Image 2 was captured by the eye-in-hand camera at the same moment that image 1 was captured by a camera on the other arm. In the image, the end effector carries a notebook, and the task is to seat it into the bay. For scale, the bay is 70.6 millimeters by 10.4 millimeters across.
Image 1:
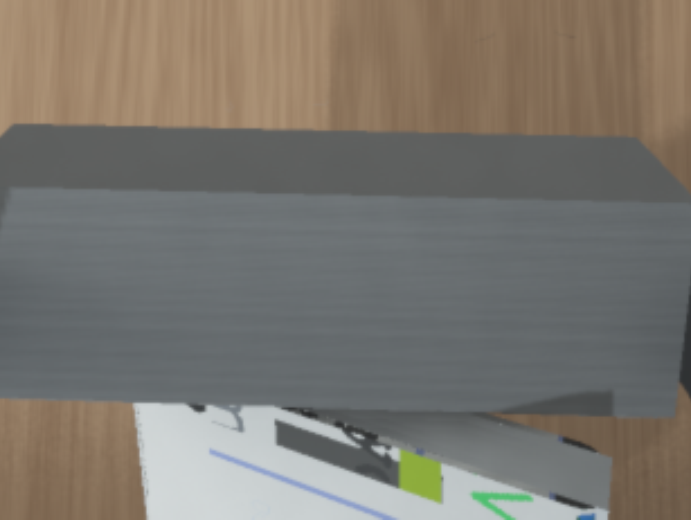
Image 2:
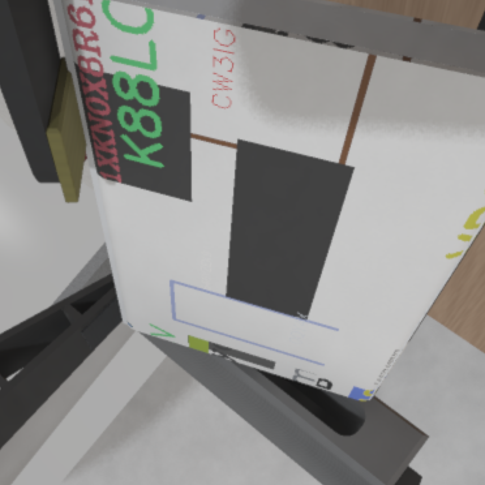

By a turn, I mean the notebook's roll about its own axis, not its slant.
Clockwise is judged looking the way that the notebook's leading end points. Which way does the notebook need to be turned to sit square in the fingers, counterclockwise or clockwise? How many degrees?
Counterclockwise, 19.8 degrees
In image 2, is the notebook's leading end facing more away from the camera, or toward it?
Away
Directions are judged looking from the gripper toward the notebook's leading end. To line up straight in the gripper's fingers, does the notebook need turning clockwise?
No
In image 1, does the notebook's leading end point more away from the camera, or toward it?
Toward
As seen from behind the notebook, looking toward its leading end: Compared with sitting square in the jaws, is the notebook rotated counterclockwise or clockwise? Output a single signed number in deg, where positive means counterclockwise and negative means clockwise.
-19.8
